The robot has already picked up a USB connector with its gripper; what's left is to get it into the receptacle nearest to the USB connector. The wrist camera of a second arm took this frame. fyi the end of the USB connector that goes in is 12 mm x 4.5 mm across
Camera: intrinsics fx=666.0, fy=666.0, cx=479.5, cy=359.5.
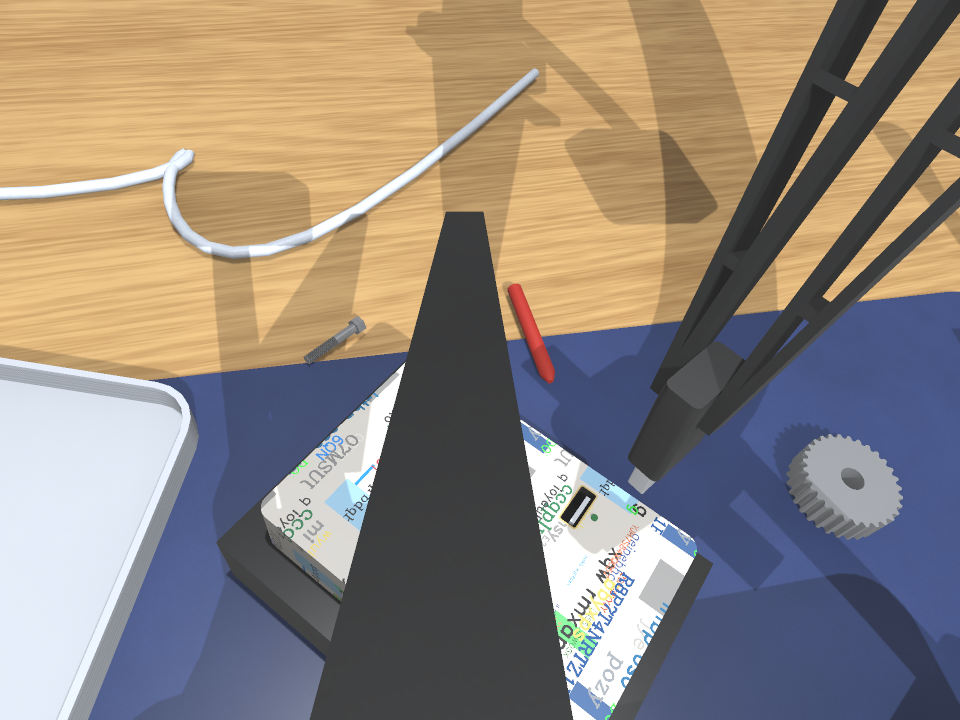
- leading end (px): (650,473)
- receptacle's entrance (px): (578,506)
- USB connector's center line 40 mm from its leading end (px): (707,375)
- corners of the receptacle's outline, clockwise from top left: (582,485), (596,496), (574,528), (559,517)
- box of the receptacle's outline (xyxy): [559, 485, 596, 528]
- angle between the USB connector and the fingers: 26 degrees
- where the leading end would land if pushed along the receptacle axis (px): (609,526)
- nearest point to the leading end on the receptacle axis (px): (613,451)
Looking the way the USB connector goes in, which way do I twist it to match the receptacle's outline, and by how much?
Counterclockwise, 12°
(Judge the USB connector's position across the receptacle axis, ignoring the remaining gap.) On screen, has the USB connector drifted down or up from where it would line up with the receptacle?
Down
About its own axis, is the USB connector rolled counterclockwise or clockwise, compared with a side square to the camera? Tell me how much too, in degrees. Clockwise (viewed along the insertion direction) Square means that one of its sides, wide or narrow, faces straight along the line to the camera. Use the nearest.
clockwise, 14 degrees
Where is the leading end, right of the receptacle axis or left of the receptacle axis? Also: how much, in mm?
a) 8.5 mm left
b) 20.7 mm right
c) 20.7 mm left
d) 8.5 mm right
d
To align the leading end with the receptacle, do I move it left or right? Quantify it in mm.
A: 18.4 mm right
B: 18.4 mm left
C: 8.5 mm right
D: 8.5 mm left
D
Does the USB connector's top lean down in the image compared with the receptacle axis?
no
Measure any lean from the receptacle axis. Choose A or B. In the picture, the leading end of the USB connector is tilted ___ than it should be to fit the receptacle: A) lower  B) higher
A
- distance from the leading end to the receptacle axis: 10.1 mm
